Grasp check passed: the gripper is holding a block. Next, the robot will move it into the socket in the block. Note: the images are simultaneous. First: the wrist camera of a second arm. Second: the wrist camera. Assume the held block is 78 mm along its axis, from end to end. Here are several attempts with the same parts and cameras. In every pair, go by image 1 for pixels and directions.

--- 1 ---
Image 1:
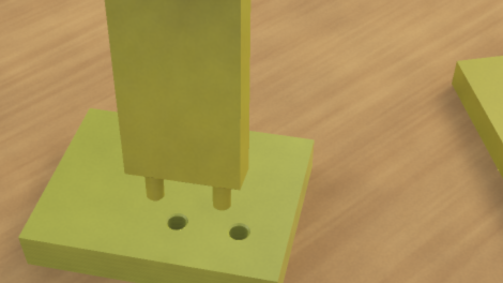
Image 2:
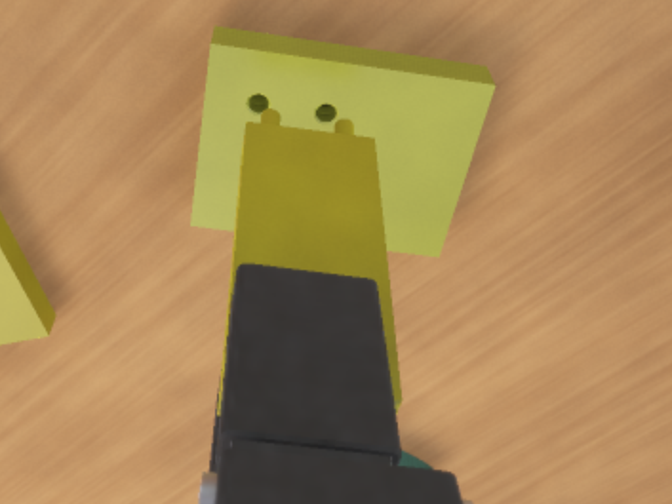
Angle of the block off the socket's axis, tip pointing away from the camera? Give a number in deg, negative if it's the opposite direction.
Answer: -9

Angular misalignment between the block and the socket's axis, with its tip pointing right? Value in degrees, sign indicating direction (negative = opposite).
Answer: -2

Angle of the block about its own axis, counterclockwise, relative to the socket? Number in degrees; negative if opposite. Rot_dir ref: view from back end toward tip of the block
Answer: 0

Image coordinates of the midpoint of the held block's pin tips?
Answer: (188, 201)

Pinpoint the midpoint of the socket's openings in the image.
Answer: (207, 226)

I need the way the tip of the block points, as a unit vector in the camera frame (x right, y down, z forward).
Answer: [-0.01, 0.74, 0.67]

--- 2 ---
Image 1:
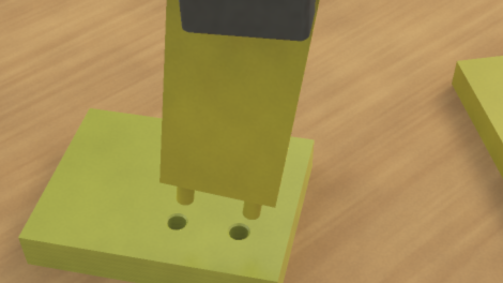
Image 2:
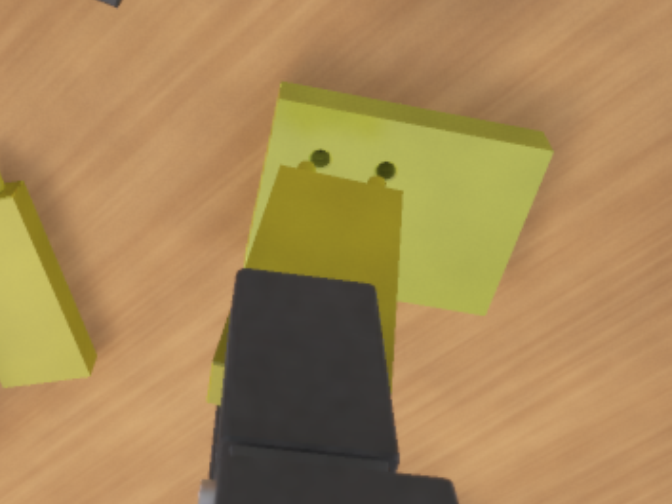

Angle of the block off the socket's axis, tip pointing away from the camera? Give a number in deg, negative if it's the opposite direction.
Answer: 2

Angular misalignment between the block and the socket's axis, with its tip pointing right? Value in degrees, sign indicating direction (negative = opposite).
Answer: -7

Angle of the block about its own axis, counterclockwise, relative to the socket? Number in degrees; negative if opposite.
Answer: 2

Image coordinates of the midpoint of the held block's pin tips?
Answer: (217, 207)

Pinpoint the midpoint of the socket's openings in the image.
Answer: (207, 226)

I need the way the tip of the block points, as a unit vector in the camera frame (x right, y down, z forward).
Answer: [-0.11, 0.61, 0.79]

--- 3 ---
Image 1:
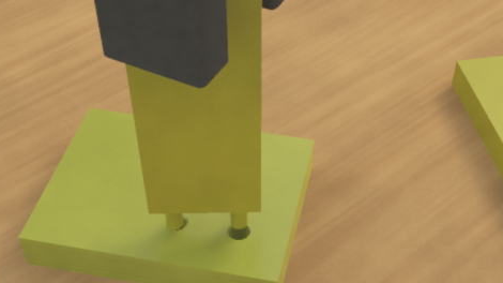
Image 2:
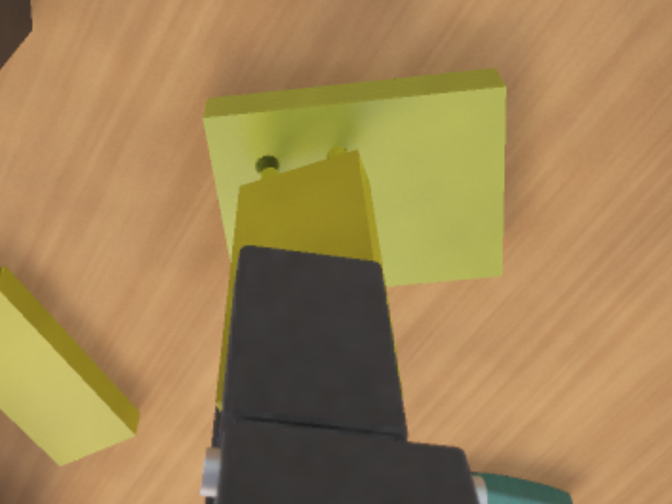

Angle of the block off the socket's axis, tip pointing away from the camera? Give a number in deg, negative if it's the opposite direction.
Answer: 0

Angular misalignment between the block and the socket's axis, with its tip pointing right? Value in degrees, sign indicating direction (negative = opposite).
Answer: 0

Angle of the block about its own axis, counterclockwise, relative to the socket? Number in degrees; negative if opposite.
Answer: 13

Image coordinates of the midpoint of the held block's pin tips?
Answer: (207, 224)

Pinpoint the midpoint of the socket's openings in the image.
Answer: (207, 226)

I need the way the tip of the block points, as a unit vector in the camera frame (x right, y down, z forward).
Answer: [0.01, 0.63, 0.77]
